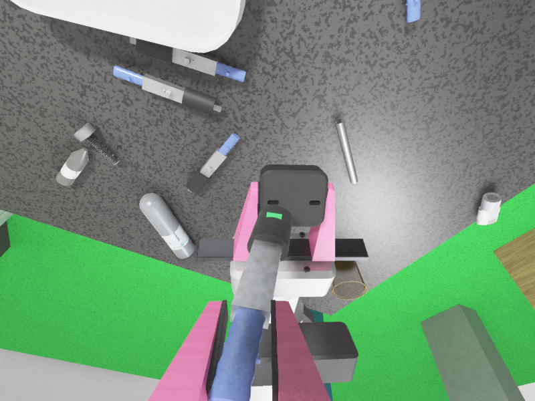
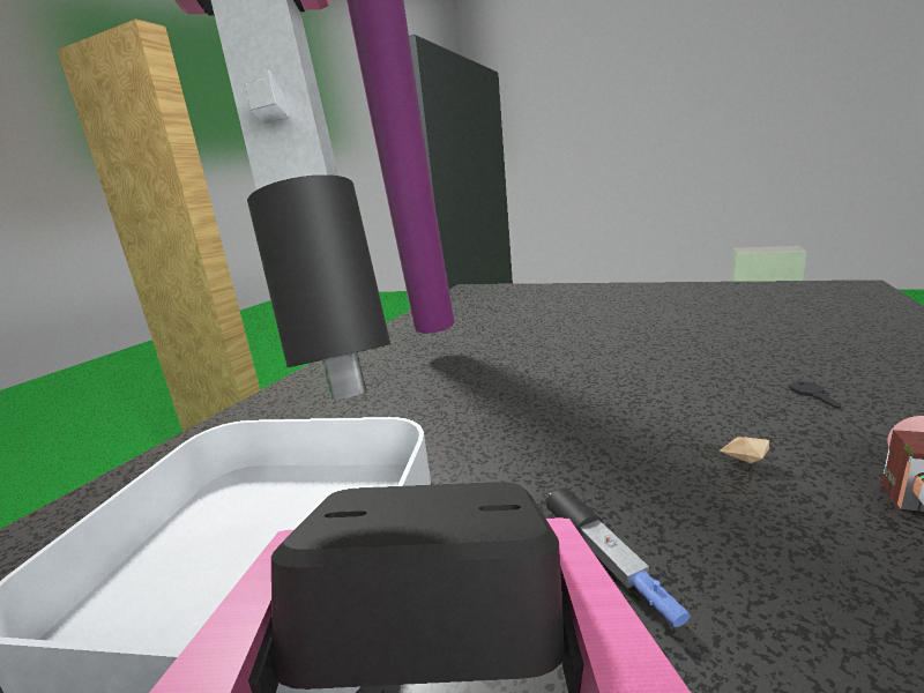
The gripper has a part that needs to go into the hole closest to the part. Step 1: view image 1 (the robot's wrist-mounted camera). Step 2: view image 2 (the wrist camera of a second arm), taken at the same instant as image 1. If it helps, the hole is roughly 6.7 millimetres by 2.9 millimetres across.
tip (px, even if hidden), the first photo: [276, 212]
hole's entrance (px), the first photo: [273, 202]
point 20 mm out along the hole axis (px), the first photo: [275, 216]
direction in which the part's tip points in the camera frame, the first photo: [0.15, -0.40, 0.90]
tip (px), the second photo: [349, 396]
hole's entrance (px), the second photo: [345, 514]
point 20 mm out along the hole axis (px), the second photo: [342, 386]
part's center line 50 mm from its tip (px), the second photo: [277, 89]
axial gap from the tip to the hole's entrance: 0.0182 m
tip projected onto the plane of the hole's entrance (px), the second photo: [352, 511]
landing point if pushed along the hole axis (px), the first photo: [274, 200]
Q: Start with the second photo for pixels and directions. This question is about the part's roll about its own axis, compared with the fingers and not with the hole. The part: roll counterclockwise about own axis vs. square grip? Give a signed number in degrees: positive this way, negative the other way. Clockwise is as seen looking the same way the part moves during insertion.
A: -7
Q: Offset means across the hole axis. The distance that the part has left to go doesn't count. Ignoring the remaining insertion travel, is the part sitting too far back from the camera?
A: Yes.
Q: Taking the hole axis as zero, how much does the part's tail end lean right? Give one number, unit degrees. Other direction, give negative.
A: -12
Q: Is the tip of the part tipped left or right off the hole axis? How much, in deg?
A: right, 12°
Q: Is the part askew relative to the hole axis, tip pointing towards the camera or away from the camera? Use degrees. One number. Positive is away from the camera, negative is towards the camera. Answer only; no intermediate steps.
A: 2
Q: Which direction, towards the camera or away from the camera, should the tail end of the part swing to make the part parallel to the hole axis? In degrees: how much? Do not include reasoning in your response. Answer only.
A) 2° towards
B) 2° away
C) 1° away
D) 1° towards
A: B
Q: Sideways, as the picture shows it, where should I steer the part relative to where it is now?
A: Further left
